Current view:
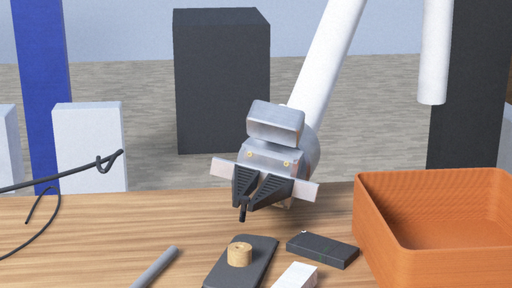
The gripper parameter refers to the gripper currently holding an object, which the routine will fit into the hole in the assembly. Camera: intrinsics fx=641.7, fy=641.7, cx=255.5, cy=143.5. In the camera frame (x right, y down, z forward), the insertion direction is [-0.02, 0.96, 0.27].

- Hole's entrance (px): (239, 247)
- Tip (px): (241, 221)
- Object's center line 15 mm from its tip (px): (244, 204)
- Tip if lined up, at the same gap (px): (240, 224)
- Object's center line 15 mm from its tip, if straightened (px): (242, 203)
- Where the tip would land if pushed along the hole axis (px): (241, 244)
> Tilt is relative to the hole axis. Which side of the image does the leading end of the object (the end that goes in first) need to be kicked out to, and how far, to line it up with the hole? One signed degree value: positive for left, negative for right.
-7°
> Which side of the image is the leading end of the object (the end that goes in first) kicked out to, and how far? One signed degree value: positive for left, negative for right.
7°
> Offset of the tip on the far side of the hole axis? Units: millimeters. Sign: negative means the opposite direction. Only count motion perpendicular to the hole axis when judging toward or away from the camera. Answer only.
6
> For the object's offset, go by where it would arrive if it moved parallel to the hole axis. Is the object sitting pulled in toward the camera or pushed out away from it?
Pushed out away from the camera, 6 mm.
